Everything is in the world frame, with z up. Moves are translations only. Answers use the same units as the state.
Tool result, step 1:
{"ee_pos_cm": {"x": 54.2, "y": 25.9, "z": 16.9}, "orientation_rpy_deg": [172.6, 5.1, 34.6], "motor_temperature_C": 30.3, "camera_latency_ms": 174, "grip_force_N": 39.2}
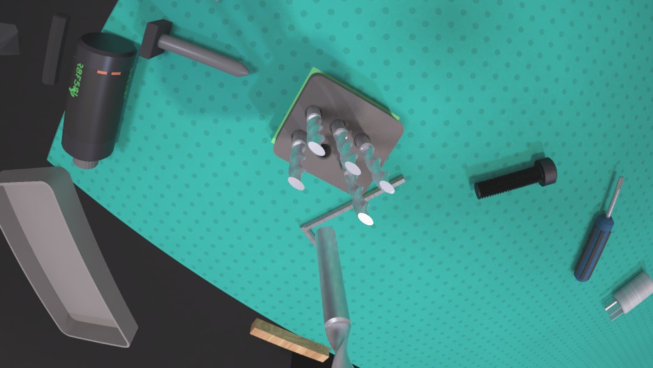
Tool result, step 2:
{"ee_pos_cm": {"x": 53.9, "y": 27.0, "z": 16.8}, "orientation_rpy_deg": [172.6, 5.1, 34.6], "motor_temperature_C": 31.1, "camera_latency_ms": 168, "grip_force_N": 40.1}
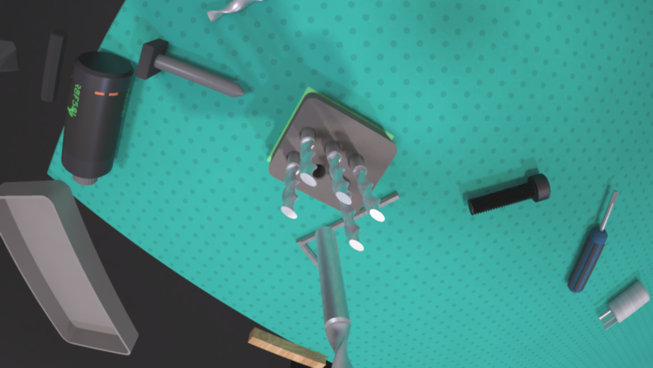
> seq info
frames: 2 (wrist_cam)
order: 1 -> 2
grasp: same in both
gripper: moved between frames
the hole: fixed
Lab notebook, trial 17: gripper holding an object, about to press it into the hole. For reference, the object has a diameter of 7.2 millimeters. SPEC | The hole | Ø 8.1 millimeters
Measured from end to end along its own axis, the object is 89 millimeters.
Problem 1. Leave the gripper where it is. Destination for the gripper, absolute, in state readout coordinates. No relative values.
{"x": 53.9, "y": 27.0, "z": 16.8}

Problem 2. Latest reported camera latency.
168 ms
